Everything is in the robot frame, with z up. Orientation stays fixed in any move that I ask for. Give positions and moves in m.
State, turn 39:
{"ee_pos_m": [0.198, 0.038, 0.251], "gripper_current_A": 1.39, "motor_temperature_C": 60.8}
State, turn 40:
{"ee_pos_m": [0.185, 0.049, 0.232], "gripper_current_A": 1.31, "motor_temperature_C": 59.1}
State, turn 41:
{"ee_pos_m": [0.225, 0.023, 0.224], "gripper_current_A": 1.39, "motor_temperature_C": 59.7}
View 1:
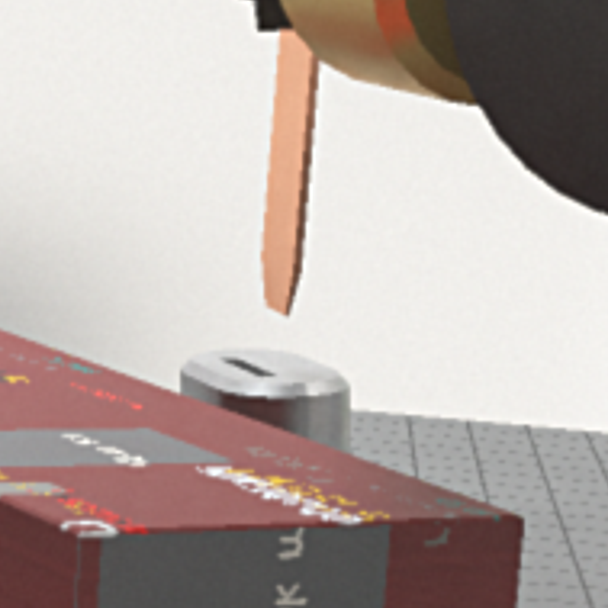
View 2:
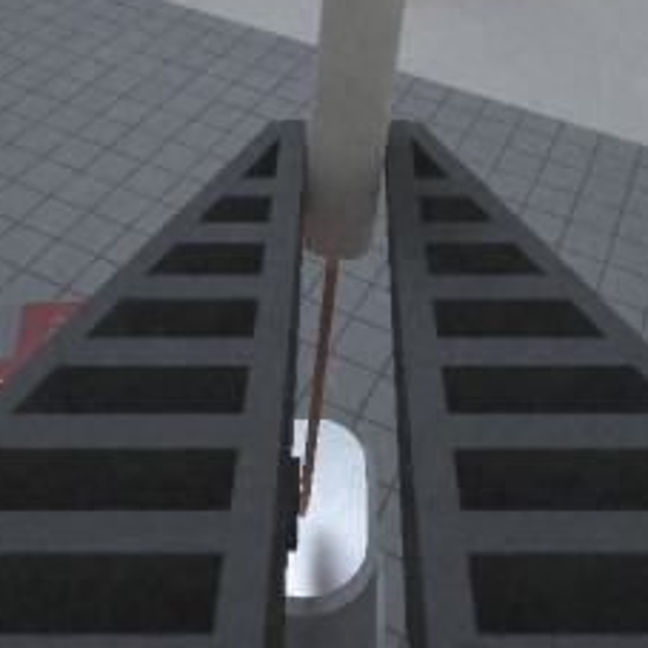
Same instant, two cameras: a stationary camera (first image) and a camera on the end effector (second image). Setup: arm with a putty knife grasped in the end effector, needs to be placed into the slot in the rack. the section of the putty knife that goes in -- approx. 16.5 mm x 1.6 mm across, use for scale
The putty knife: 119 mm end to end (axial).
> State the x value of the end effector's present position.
0.225 m

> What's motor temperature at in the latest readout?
59.7 C

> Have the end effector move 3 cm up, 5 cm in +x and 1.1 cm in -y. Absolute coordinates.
[0.275, 0.012, 0.254]
